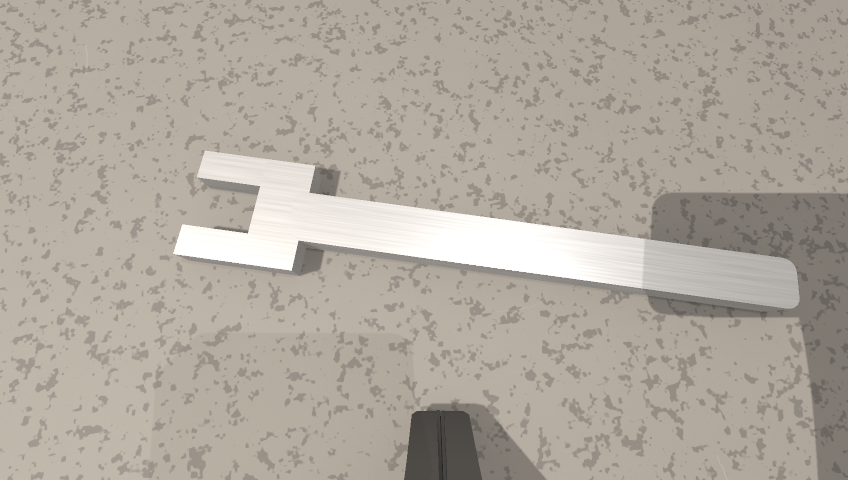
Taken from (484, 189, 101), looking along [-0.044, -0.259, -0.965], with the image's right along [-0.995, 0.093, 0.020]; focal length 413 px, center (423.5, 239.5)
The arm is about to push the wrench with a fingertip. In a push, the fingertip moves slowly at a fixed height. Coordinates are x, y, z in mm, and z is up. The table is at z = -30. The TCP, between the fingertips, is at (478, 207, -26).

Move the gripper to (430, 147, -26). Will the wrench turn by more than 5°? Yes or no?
Yes
